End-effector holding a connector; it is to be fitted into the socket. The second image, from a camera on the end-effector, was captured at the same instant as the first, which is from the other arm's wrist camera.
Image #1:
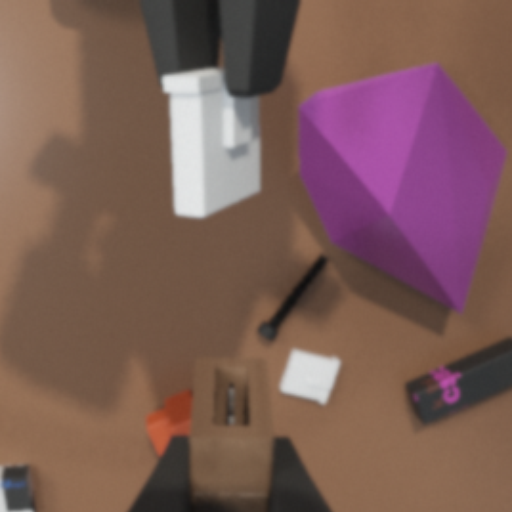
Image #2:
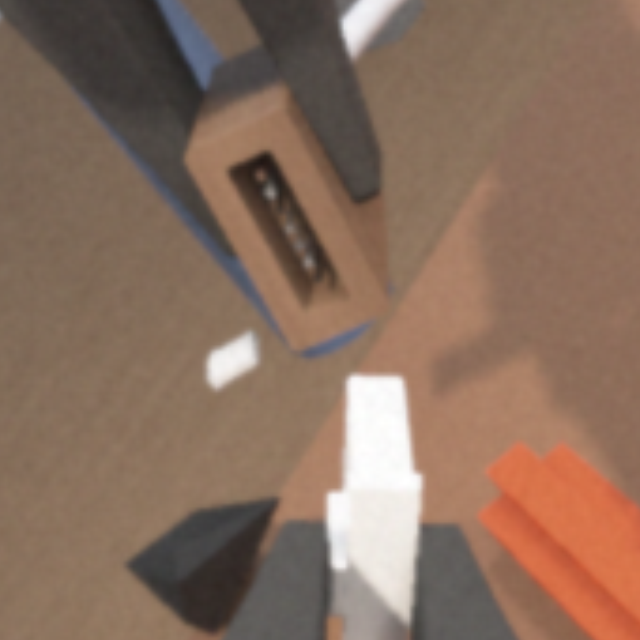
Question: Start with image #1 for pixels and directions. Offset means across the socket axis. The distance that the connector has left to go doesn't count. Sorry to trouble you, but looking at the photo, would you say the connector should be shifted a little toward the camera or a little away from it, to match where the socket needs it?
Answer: toward
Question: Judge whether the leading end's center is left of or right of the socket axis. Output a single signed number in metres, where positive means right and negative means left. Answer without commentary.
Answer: -0.002
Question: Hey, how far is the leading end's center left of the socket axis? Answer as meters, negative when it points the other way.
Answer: 0.002
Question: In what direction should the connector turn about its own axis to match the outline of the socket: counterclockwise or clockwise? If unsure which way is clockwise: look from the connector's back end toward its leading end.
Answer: Counterclockwise
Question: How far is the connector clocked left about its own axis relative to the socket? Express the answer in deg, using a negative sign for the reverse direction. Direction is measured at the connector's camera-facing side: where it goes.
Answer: 28
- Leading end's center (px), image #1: (219, 202)
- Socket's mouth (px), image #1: (231, 394)
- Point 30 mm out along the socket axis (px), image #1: (235, 179)
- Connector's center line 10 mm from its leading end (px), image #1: (218, 133)
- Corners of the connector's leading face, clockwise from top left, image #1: (174, 215), (234, 188), (260, 191), (203, 218)
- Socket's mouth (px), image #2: (289, 234)
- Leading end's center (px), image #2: (370, 464)
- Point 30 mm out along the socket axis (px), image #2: (273, 385)
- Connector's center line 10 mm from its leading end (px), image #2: (374, 529)
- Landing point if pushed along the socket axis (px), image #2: (369, 339)
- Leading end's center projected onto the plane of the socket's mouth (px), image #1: (218, 352)
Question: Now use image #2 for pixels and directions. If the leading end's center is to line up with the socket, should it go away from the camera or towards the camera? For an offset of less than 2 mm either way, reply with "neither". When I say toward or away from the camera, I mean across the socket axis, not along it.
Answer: Towards
